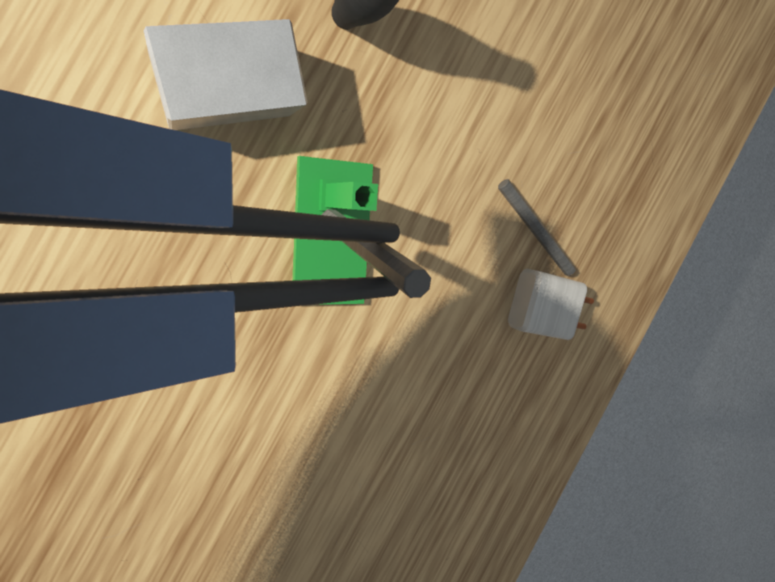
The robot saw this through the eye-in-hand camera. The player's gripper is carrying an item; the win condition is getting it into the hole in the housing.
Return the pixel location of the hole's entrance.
(365, 196)

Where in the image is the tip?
(330, 218)

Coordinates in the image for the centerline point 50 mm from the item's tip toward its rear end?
(370, 249)

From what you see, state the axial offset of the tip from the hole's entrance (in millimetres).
4.7 mm

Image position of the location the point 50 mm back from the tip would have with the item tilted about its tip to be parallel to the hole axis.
(374, 226)

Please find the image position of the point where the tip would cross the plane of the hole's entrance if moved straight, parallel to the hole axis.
(326, 218)

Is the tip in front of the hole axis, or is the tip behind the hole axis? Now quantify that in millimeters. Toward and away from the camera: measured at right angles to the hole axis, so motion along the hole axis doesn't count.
in front, 17.0 mm

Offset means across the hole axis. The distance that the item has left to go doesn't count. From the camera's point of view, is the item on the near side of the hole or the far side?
The near side.

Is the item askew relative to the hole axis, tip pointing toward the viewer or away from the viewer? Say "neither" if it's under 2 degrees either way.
neither

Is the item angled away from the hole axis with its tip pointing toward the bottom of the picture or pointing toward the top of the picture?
up

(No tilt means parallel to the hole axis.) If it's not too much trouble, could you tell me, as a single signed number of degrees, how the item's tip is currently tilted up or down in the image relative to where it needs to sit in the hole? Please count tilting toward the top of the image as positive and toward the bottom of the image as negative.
+8.9°
